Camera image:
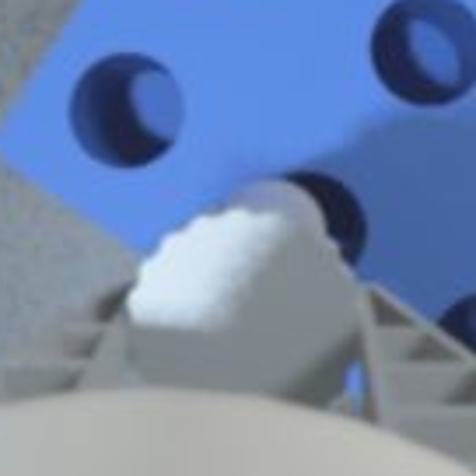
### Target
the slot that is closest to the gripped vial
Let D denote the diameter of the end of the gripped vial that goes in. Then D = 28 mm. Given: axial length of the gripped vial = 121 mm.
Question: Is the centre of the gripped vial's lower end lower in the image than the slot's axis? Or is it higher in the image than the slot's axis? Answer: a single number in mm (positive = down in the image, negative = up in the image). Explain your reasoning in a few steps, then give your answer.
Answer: Tip at (270, 234), slot at (307, 230)
Gap along the axis ≈ 8.8 mm
Pushed straight in, it lands at (271, 232)
Its miss has a component of 1.7 px down in the image
Scale that way ≈ 3.8 px/mm
Offset = 1.7 / 3.8 = 0.4 mm
Final answer: 0.4

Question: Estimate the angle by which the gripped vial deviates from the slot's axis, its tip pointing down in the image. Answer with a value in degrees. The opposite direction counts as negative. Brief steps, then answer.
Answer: Tip at (270, 234)
50 mm back along its center line: (262, 261)
If it were straight, that would be at (262, 245)
The difference has a component of 15.5 px down in the image
At about 4.75 px/mm, that's 15.5 / 4.75 = 3.3 mm
Its rear end leans asin(3.3 / 50) = 4° that way, so its tip points up in the image
Final answer: -4

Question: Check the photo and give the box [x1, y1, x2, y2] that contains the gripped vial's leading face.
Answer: [221, 184, 319, 282]

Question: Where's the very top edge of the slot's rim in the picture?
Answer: (308, 171)

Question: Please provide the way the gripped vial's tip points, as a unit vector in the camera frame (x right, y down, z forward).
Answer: [0.02, -0.11, 0.99]
